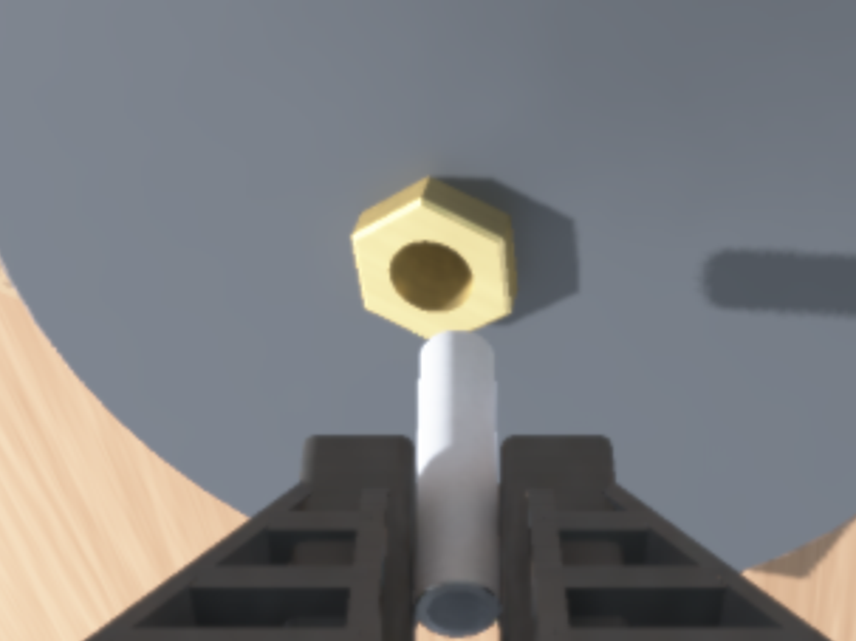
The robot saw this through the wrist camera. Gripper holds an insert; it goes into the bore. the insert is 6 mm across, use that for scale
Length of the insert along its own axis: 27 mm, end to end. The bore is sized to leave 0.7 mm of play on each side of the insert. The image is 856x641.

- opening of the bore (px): [431, 277]
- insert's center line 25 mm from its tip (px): [457, 585]
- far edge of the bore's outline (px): [420, 309]
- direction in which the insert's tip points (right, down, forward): [0.00, -0.72, 0.69]
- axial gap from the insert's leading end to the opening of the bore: 9 mm
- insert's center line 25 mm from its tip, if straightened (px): [386, 581]
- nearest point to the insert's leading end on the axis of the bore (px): [407, 342]
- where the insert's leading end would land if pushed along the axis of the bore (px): [478, 293]
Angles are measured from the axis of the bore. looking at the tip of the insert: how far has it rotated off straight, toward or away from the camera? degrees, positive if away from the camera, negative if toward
+3.3°
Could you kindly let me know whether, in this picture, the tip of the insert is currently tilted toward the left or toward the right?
The tip is tilted toward the left.
